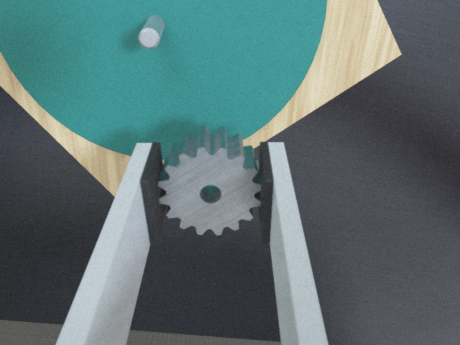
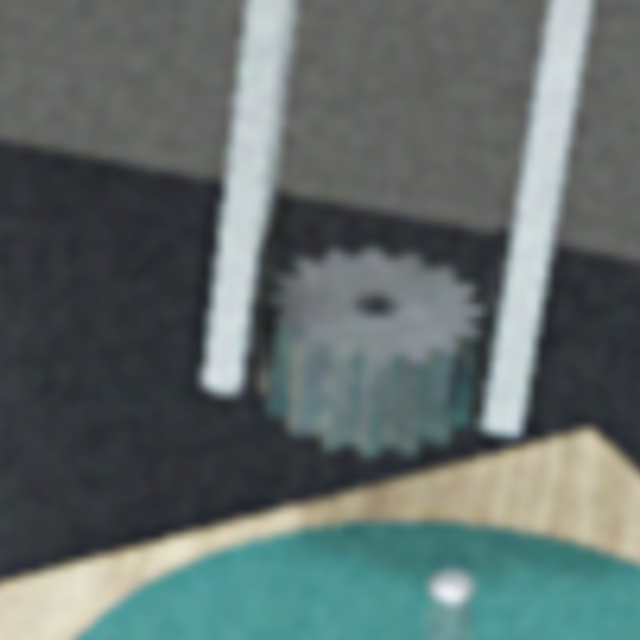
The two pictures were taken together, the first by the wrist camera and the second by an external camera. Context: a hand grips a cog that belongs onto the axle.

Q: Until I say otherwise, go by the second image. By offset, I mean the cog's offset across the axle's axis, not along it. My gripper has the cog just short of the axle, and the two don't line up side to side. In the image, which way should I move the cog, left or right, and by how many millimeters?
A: Right, 13.4 mm
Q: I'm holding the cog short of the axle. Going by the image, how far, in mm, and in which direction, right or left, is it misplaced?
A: 13.4 mm, left
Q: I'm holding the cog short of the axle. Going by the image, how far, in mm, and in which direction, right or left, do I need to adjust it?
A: 13.4 mm, right
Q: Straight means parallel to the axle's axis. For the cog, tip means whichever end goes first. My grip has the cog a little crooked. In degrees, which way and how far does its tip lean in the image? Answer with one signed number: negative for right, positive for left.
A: 3°
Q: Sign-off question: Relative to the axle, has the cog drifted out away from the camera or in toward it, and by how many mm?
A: Out away from the camera, 42.8 mm
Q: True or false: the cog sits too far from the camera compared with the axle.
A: True
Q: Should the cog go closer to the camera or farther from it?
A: Closer
